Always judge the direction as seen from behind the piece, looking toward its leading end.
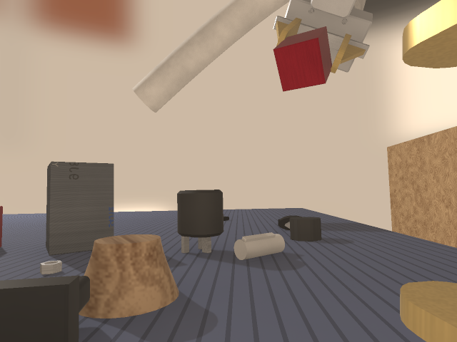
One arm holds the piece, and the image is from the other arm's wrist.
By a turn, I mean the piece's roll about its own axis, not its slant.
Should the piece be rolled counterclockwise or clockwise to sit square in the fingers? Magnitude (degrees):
Counterclockwise, 31.6°
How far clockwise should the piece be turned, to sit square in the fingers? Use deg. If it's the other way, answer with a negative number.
-31.6
